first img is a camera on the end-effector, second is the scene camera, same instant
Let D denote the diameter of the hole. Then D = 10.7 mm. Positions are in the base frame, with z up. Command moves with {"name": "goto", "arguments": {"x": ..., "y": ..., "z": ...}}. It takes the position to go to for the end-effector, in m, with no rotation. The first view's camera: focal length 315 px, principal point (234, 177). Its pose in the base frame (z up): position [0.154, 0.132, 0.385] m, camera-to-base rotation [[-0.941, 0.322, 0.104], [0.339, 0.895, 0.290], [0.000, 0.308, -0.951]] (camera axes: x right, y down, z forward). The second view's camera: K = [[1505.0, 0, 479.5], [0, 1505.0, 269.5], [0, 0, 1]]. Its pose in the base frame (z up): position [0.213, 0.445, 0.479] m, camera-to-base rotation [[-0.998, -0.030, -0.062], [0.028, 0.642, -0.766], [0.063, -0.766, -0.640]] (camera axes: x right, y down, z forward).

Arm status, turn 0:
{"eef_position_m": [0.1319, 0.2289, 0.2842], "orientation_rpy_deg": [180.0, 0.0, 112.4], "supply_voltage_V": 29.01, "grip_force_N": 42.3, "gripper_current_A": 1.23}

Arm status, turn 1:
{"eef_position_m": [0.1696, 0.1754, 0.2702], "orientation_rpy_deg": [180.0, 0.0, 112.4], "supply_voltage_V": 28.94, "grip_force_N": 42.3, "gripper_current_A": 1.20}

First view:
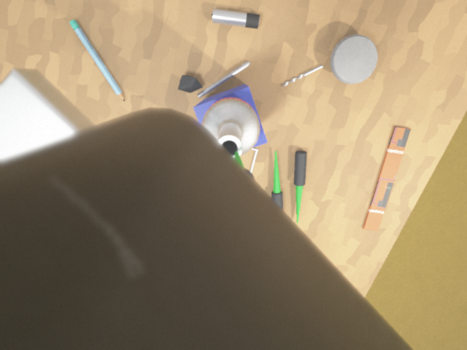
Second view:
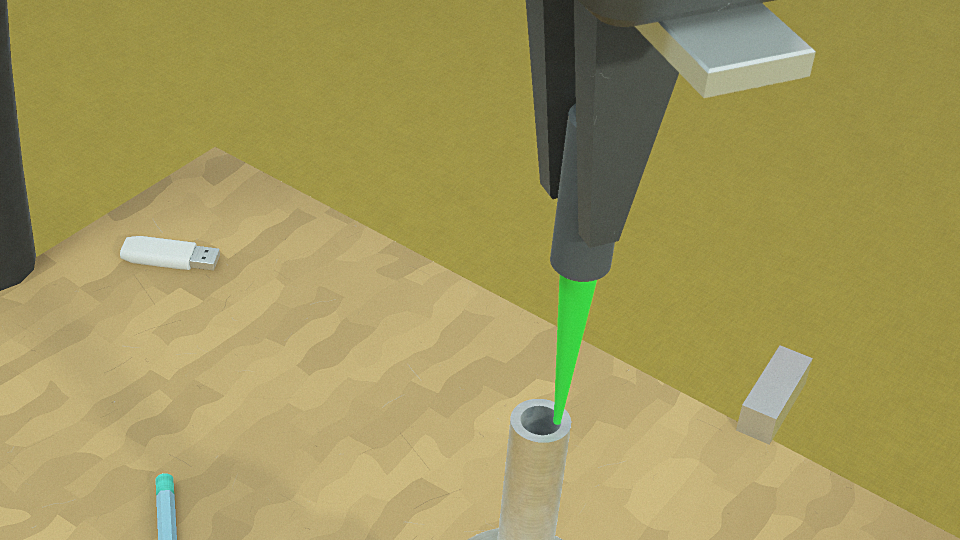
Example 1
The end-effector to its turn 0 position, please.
{"name": "goto", "arguments": {"x": 0.1319, "y": 0.2289, "z": 0.2842}}

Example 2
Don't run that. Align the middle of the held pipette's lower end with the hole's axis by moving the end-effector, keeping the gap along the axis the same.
{"name": "goto", "arguments": {"x": 0.1734, "y": 0.1720, "z": 0.2702}}

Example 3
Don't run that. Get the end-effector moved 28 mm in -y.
{"name": "goto", "arguments": {"x": 0.1696, "y": 0.1474, "z": 0.2702}}
